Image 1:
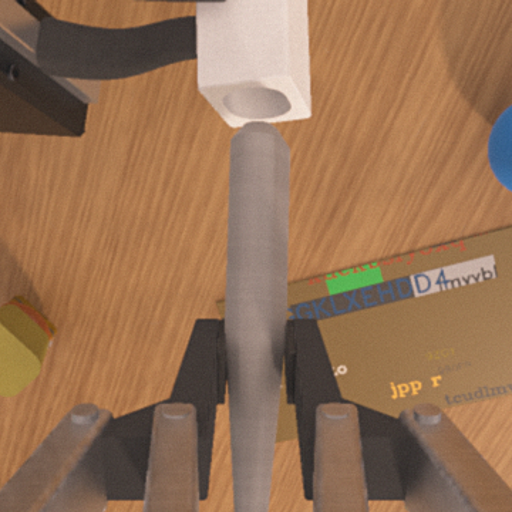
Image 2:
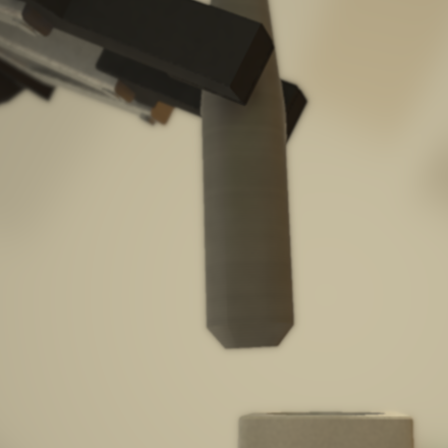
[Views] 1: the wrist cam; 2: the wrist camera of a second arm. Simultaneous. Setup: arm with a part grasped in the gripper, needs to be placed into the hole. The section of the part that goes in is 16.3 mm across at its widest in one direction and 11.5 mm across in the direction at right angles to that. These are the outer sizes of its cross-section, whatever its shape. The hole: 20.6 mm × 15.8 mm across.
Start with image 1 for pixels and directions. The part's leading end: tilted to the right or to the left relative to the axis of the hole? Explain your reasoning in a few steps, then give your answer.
Leading end at x=260, y=129
50 mm back along its center line: x=255, y=348
If it were straight, that would be at x=267, y=349
The difference has a component of 12.3 px to the left
At about 4.55 px/mm, that's 12.3 / 4.55 = 2.7 mm
Its rear end leans asin(2.7 / 50) = 3° that way, so its leading end points to the right
So: Right
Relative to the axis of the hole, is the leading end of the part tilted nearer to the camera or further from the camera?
Further
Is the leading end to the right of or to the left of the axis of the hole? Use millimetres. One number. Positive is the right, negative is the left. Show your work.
Leading end at x=260, y=129, hole at x=257, y=104
Gap along the axis ≈ 11.5 mm
Pushed straight in, it lands at x=259, y=79
Its miss has a component of 2.8 px to the right
Scale that way ≈ 4.22 px/mm
Offset = 2.8 / 4.22 = 0.7 mm
So: 0.7
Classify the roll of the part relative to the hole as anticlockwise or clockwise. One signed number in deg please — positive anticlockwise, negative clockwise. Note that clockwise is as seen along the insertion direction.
10
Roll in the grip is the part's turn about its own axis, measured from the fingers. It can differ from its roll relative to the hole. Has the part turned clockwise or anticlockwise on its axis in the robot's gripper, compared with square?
Anticlockwise
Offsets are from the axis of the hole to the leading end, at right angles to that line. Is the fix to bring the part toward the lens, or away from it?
Away from the lens, 14.2 mm.
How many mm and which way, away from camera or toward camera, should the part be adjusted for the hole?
14.2 mm away from the camera.
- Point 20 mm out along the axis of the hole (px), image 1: x=259, y=183
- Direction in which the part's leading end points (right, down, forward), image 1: [0.03, -0.99, 0.12]
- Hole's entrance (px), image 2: x=325, y=413
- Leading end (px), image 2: x=251, y=348
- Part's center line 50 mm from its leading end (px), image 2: x=242, y=92
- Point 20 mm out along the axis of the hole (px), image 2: x=325, y=298
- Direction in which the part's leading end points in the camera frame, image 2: [0.05, 0.99, -0.14]
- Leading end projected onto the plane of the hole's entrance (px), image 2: x=250, y=412
